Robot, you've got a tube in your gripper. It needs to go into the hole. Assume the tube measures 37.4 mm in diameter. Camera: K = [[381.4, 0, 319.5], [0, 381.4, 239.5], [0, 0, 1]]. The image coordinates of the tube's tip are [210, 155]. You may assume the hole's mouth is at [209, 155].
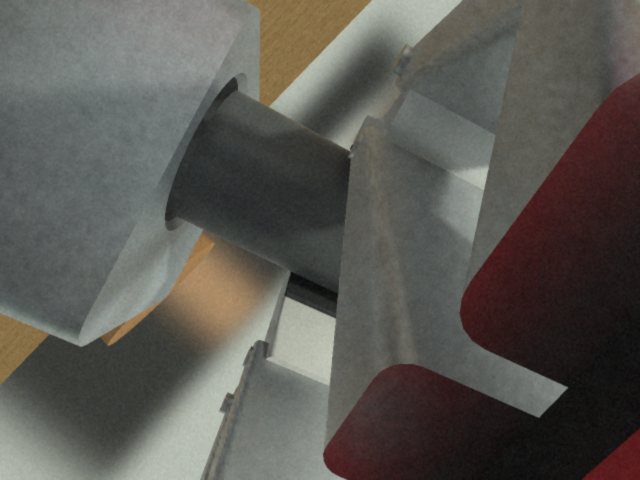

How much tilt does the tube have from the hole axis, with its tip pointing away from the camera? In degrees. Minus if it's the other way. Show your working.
If it were straight, the tube would be seen about 79° from end-on
It's seen about 79° from end-on
Its rear end leans 79 - 79 = 0°
So: 0
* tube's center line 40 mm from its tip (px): [339, 222]
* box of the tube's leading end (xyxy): [175, 90, 241, 217]
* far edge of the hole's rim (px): [221, 161]
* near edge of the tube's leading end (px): [195, 148]
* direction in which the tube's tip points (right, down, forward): [-0.89, -0.44, -0.15]
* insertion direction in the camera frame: [-0.89, -0.44, -0.14]
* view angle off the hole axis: 78 deg
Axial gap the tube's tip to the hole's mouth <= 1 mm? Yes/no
yes
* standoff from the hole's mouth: 0.3 mm
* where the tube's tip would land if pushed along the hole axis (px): [209, 155]
